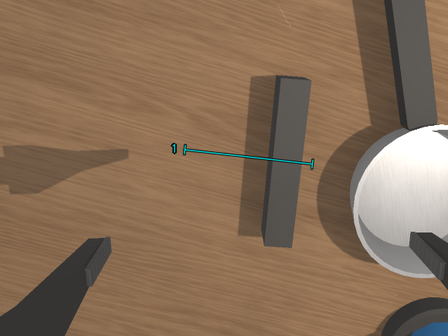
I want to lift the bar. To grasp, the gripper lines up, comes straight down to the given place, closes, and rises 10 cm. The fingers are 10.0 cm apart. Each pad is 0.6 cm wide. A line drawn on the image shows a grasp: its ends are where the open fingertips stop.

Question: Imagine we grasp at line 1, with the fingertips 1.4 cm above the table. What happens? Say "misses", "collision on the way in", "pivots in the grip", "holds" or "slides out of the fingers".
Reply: holds
